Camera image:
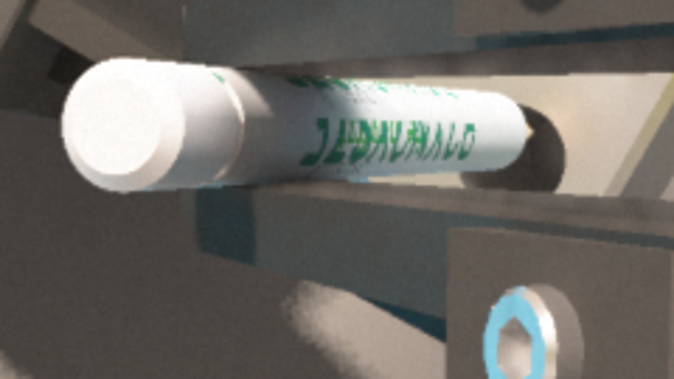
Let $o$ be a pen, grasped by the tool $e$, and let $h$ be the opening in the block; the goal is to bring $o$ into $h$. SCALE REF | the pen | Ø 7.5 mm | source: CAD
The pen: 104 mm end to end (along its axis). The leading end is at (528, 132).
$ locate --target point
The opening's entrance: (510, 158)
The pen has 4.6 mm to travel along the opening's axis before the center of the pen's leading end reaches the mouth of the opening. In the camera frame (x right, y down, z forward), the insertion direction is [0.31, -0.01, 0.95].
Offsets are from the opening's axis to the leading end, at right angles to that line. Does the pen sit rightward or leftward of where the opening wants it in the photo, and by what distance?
Rightward, 3 mm

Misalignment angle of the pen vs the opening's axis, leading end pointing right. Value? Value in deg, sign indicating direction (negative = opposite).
+2

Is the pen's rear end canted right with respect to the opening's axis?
no

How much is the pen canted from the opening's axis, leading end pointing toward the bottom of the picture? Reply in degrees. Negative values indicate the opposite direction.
0

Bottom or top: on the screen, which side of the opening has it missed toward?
top
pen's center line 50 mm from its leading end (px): (391, 130)
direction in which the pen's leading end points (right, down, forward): [0.35, -0.01, 0.94]
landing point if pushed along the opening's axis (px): (536, 132)
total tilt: 2 degrees
